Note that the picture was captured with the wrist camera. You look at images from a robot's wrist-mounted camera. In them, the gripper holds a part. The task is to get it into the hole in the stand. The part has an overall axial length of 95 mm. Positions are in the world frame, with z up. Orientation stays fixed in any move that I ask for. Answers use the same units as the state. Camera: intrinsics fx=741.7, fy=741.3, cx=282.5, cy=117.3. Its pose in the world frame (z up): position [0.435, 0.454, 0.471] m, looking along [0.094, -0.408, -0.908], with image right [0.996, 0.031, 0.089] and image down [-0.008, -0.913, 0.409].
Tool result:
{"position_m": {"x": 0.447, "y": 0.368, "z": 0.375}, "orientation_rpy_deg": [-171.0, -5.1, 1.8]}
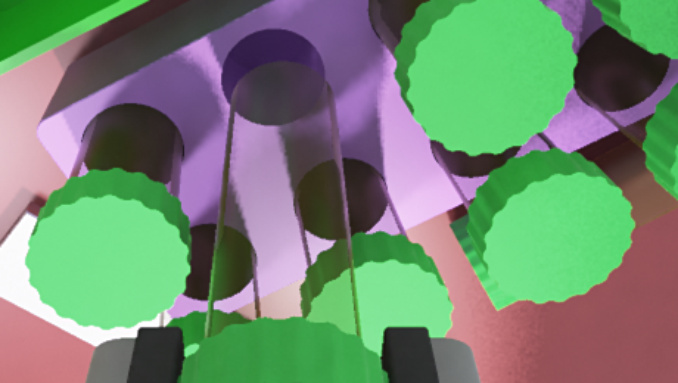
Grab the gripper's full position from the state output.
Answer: {"x": 0.447, "y": 0.368, "z": 0.375}

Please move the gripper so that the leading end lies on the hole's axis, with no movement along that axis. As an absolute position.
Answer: {"x": 0.445, "y": 0.371, "z": 0.375}

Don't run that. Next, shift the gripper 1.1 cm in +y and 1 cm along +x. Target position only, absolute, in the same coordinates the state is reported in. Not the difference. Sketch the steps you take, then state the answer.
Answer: Now at {"x": 0.447, "y": 0.368, "z": 0.375}
Move by {"x": 0.010, "y": 0.011, "z": 0.000}
x: 0.447 + 0.010 = 0.457
y: 0.368 + 0.011 = 0.379
z: 0.375 + 0.000 = 0.375
Final answer: {"x": 0.457, "y": 0.379, "z": 0.375}
